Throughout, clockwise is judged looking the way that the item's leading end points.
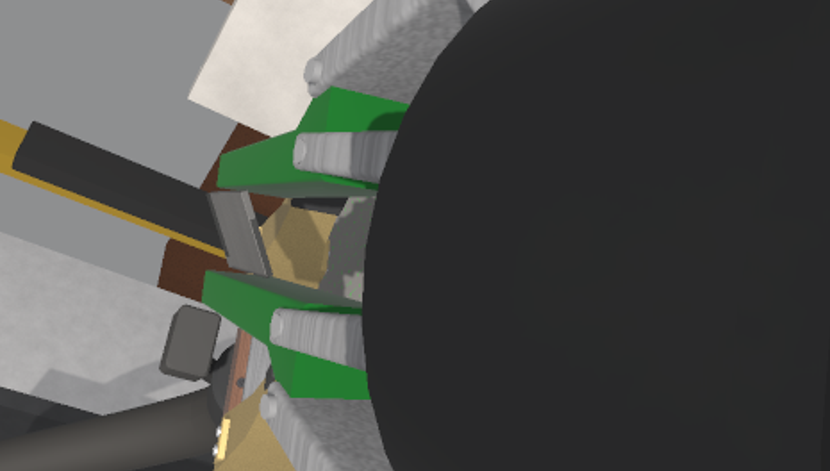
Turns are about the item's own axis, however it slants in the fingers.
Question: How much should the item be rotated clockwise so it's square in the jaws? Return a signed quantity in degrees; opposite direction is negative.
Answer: 26
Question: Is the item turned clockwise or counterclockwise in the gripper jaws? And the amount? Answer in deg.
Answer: Counterclockwise, 26°
